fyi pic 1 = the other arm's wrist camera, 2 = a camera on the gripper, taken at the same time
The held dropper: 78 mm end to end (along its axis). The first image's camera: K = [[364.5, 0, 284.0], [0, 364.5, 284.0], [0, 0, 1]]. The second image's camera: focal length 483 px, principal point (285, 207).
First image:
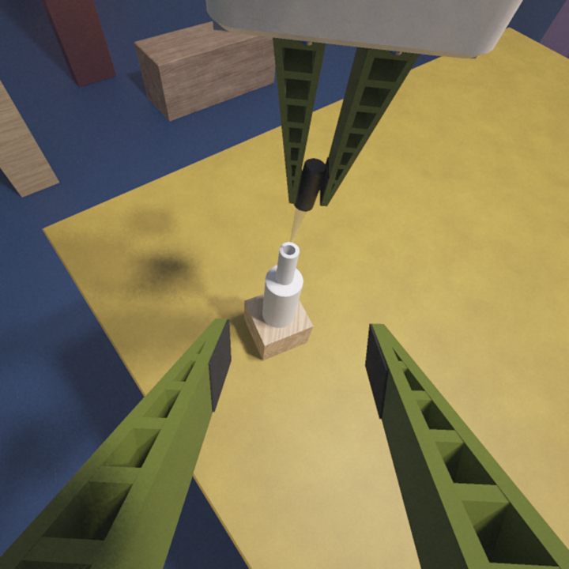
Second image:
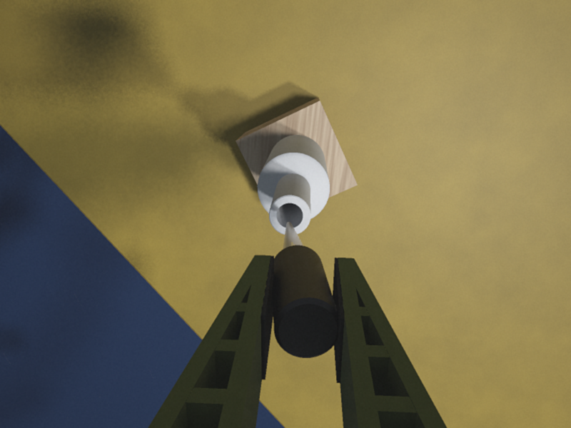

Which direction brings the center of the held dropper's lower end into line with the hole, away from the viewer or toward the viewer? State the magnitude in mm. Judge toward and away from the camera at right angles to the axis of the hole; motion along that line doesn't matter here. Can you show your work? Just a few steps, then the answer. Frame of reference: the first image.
The first image: tip at (291, 241), hole at (289, 250)
The second image: tip at (288, 224), hole at (289, 215)
Let g be the gap along the axis, d the offset away from the first image's camera, and s the offset to the right in the first image
s ≈ 0.1 mm
In the first image it looks 7.1 mm out along the axis: 0.6 g + 0.8 d = 7.1
In the second image it looks 3.2 mm out along the axis: 0.28 g - 0.96 d + 0.01 s = 3.2
Solving: g = 11.7 mm, d = 0.1 mm
Final answer: 0.1 mm toward

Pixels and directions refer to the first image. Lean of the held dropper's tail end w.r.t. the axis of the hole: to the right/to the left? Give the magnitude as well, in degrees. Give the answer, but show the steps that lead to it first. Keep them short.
Tip at (291, 241)
50 mm back along its center line: (305, 196)
If it were straight, that would be at (298, 196)
The difference has a component of 6.7 px to the right
At about 1.47 px/mm, that's 6.7 / 1.47 = 4.6 mm
Its tail end leans asin(4.6 / 50) = 5° that way, so its tip points to the left
Final answer: 5° right

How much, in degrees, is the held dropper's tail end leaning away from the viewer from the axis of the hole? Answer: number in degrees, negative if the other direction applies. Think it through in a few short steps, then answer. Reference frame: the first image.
If it were straight, the held dropper would be seen about 38° from end-on
It's seen about 39° from end-on
Its tail end leans 39 - 38 = 1° away from the viewer, so its tip points toward the viewer
Final answer: 1
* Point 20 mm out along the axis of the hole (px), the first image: (292, 234)
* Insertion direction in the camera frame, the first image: [-0.09, 0.51, 0.85]
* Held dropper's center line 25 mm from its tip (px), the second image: (293, 247)
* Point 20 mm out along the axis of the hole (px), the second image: (287, 231)
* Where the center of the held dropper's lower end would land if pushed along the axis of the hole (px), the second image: (290, 215)
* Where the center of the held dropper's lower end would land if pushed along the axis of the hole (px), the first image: (289, 249)

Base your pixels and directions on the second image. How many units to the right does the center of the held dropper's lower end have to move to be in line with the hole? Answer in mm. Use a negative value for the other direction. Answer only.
-0.1

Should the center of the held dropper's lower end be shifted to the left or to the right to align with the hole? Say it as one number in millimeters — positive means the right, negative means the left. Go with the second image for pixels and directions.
-0.1
